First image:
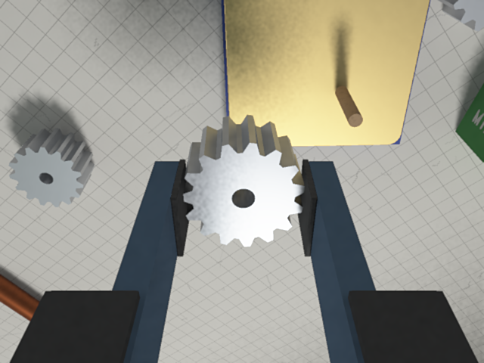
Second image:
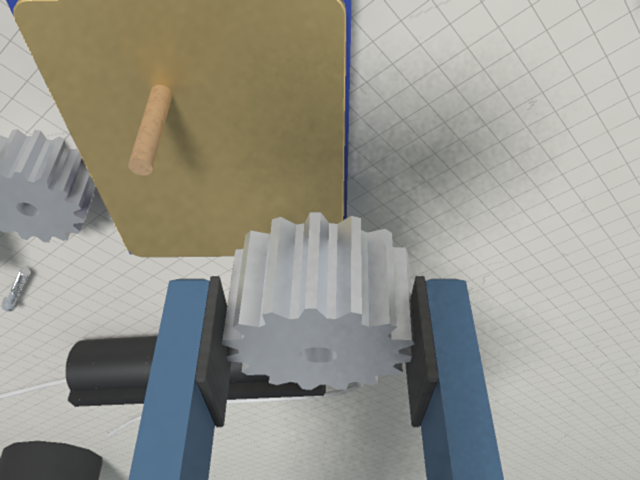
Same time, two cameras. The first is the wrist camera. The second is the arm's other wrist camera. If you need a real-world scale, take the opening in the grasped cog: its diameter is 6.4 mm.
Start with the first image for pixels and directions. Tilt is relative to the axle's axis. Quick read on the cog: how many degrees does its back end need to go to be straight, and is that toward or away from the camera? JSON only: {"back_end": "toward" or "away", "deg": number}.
{"back_end": "away", "deg": 2}

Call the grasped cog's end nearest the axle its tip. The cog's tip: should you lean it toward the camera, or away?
toward

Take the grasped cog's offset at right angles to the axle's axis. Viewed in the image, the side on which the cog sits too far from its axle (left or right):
Left

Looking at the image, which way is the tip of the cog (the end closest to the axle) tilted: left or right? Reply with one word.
left

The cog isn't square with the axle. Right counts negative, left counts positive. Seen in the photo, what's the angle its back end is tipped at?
-2°

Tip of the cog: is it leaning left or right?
Left.
